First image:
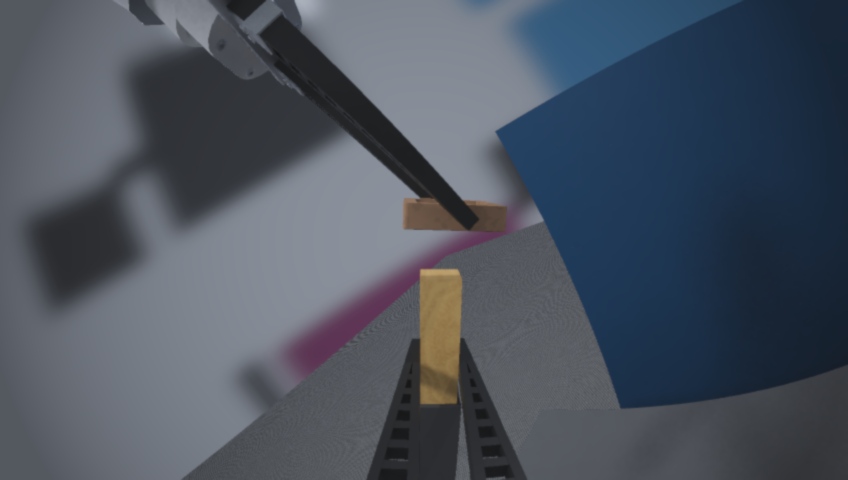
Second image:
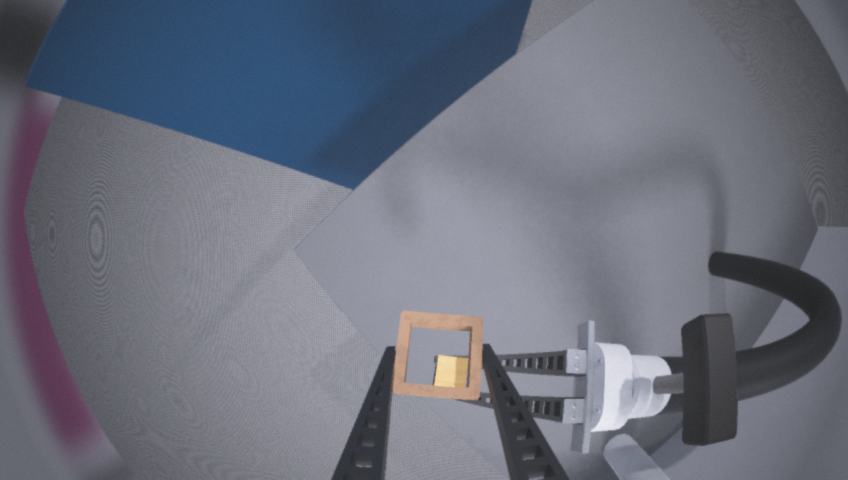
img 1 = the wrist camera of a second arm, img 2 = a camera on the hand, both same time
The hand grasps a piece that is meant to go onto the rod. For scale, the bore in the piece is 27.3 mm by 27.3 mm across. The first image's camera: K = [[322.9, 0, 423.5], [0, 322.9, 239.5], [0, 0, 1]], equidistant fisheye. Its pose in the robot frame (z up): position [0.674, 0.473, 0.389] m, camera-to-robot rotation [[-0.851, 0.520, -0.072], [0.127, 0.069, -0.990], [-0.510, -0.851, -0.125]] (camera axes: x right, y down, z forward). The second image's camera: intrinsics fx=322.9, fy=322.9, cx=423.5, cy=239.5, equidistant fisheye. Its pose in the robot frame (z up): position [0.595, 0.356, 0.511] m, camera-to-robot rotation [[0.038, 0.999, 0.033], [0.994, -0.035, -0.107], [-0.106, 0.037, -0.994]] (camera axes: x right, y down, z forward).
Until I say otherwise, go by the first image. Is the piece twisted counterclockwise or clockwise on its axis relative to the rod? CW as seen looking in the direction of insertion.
Counterclockwise
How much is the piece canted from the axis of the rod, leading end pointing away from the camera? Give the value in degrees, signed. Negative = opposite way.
+1
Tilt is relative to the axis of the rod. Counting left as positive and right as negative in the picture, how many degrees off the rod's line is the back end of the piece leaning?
-2°
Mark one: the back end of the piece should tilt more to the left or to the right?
left
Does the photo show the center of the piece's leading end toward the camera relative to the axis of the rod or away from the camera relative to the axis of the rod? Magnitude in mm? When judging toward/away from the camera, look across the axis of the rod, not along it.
Away, 7.7 mm
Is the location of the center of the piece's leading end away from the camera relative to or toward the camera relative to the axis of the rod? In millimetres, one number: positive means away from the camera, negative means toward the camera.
+7.7
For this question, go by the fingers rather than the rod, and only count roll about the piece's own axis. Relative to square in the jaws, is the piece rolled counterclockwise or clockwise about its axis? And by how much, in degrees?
Clockwise, 7°
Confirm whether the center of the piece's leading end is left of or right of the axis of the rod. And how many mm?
Right, 3.3 mm
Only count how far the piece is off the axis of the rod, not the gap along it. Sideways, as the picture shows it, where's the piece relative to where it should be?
Too far right
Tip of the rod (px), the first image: (440, 274)
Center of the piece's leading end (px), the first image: (449, 224)
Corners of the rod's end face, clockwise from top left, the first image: (420, 269), (457, 269), (462, 279), (420, 279)
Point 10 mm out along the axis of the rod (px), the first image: (440, 248)
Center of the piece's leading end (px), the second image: (438, 357)
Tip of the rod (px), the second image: (451, 371)
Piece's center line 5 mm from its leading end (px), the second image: (438, 355)
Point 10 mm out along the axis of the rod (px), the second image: (452, 369)
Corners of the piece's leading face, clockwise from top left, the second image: (402, 316), (480, 322), (476, 399), (393, 393)
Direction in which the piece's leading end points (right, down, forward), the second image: [0.00, 0.50, 0.87]
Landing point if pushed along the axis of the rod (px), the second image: (438, 362)
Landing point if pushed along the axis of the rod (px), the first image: (448, 269)
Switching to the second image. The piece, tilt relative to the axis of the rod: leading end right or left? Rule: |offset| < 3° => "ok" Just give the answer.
ok
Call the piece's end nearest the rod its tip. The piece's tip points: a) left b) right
a
